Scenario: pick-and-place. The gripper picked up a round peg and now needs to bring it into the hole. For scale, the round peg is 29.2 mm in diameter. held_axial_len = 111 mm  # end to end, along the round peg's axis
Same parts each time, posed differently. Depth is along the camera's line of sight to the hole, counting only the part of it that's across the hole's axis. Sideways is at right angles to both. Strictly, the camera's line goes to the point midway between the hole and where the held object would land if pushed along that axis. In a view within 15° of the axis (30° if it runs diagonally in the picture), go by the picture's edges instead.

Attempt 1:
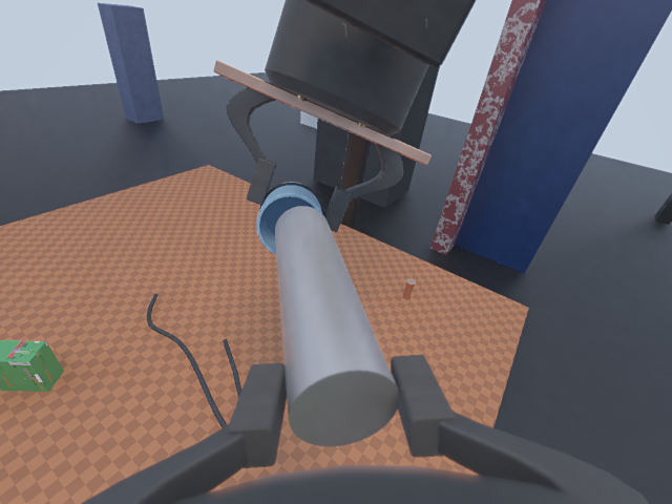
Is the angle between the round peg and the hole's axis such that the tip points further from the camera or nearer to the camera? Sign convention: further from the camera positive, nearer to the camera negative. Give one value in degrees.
-7
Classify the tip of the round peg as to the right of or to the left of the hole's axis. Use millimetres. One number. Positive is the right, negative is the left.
6
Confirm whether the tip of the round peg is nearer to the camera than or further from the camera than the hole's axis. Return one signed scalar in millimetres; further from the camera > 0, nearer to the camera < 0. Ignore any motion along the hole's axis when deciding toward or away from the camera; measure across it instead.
0
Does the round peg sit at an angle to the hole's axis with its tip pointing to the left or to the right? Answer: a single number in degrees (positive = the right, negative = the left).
-6
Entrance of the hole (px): (290, 227)
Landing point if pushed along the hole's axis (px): (302, 228)
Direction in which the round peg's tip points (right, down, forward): [-0.19, -0.47, 0.86]
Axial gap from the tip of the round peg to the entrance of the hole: 5 mm

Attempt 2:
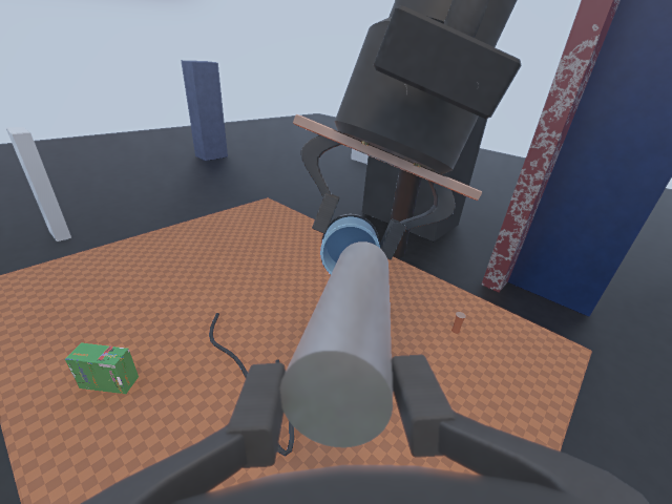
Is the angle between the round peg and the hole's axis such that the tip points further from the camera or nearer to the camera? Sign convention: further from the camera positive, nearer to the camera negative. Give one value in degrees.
0
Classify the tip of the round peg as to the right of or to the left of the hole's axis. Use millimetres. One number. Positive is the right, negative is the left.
7
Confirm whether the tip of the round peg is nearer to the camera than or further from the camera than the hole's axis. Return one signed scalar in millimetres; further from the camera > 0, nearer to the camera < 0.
3
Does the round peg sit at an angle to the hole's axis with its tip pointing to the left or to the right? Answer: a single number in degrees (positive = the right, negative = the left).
6
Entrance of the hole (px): (350, 253)
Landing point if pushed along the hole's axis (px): (361, 257)
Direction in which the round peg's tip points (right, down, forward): [0.14, -0.27, 0.95]
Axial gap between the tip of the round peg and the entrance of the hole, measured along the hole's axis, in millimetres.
Hard to tell at this size: roughly 14 to 35 mm. A closer look would settle it.

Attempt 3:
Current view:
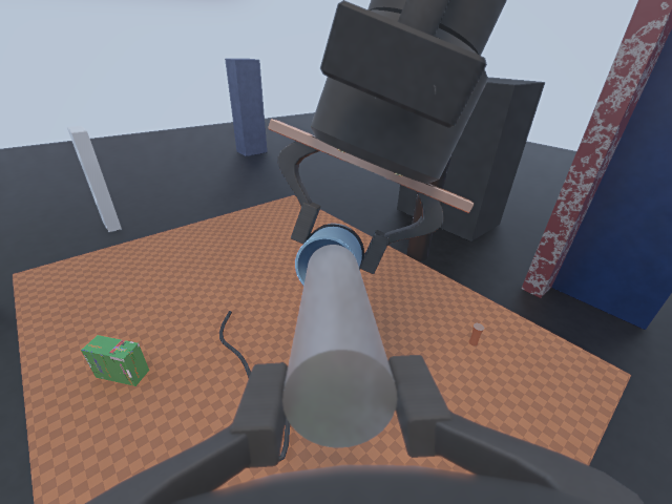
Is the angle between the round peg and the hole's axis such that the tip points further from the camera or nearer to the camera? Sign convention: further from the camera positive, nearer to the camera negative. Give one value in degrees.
6
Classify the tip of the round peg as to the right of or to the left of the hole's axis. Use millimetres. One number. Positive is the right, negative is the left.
4
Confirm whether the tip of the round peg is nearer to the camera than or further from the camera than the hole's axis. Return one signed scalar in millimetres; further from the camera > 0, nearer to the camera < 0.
-2
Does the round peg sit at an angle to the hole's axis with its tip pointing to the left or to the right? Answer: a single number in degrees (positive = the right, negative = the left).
-9
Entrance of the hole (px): (325, 267)
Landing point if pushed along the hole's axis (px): (333, 267)
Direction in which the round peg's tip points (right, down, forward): [-0.03, -0.25, 0.97]
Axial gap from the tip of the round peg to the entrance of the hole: 3 mm

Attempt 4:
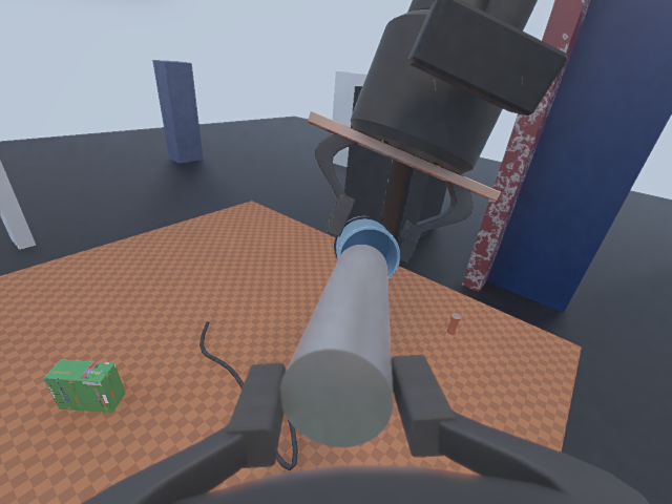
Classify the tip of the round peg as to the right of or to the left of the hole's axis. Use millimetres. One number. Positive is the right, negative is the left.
-6
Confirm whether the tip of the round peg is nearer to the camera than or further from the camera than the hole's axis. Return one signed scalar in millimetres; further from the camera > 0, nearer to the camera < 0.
2
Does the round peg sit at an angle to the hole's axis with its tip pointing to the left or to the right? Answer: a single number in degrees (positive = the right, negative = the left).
9
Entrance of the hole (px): (368, 257)
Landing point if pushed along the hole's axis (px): (360, 264)
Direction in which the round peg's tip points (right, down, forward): [0.13, -0.25, 0.96]
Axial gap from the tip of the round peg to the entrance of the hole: 9 mm

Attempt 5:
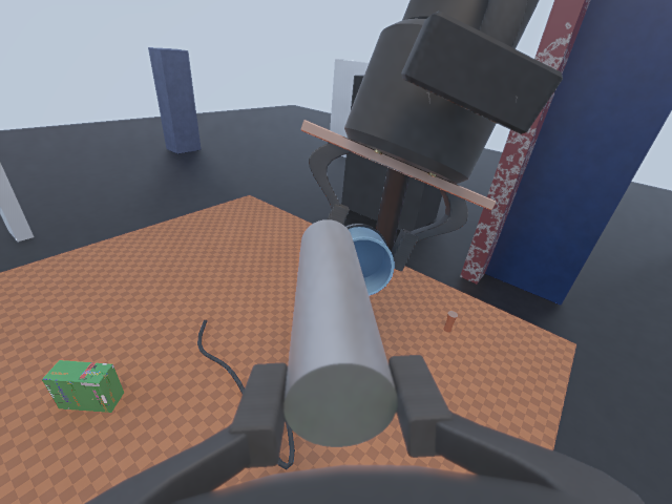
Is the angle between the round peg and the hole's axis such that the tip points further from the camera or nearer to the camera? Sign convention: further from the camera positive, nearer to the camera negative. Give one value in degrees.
-7
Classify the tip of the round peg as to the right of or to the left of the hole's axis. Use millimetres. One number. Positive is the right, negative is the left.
-18
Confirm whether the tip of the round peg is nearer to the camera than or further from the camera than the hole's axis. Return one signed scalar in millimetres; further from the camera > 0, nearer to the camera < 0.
-20
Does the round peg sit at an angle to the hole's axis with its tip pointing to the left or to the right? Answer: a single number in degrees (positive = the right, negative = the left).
0
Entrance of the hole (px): (362, 267)
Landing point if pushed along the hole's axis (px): (327, 241)
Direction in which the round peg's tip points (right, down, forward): [-0.06, -0.40, 0.92]
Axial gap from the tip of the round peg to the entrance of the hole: 7 mm

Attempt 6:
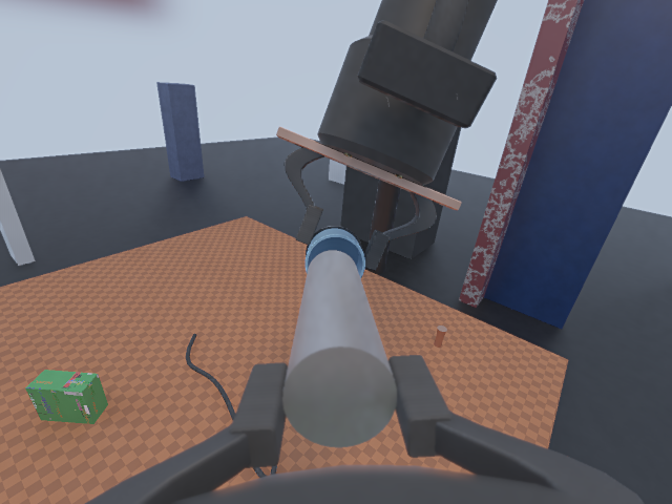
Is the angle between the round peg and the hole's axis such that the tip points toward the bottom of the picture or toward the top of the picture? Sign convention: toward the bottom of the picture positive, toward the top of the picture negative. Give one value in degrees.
-1
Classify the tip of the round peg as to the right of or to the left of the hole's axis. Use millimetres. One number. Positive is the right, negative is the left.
-2
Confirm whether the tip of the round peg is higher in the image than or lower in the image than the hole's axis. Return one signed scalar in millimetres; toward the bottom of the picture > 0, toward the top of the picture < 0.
3
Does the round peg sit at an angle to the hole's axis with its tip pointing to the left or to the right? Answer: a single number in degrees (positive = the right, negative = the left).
0
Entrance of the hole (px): (335, 264)
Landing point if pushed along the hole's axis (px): (332, 268)
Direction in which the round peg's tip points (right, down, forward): [-0.03, -0.22, 0.98]
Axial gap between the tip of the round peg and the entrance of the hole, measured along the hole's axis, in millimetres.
Hard to tell from nearly end-on: roughly 10 to 32 mm. A look from the side would help.

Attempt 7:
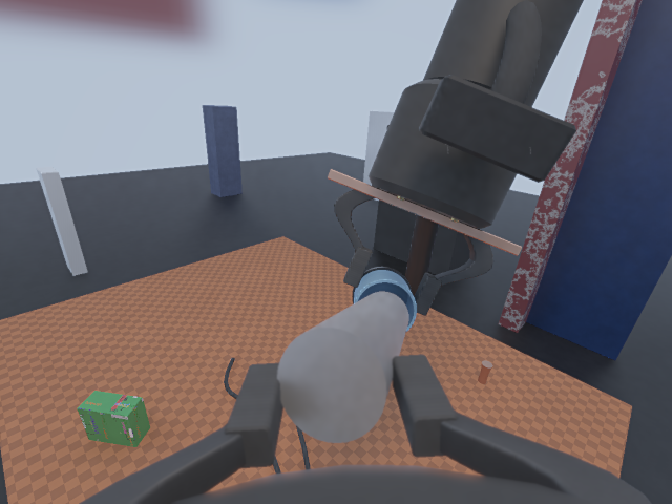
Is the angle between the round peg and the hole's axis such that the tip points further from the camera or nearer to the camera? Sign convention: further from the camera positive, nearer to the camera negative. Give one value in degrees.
13
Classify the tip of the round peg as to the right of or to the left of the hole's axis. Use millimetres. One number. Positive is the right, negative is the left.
-2
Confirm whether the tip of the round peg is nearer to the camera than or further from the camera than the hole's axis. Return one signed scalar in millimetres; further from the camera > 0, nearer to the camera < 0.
1
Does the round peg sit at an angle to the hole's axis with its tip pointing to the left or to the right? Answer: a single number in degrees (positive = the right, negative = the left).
8
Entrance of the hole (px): (384, 310)
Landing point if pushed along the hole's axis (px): (382, 312)
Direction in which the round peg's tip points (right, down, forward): [0.26, 0.03, 0.97]
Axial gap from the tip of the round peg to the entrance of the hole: 7 mm

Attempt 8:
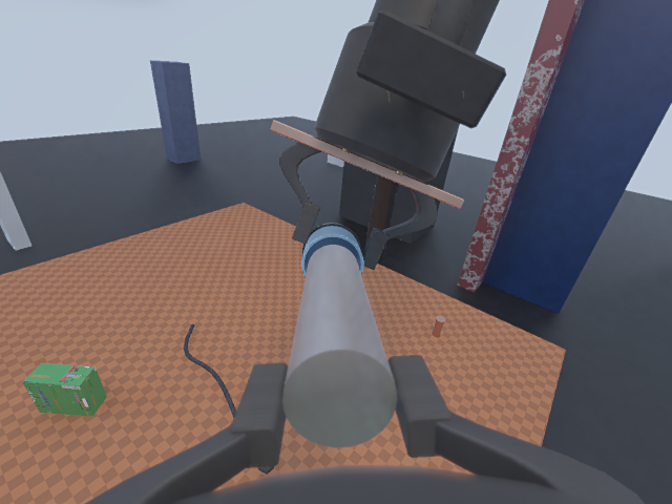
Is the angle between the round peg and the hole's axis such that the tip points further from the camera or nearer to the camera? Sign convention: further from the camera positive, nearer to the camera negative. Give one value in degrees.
0
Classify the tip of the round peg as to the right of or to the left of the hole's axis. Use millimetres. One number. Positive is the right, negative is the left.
0
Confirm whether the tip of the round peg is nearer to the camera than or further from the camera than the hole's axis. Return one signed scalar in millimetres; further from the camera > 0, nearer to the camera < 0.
0
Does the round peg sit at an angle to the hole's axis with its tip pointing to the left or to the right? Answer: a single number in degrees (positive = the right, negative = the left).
0
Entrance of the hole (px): (332, 264)
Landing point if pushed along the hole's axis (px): (332, 264)
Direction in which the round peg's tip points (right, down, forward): [-0.03, -0.25, 0.97]
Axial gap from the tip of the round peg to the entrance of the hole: 9 mm
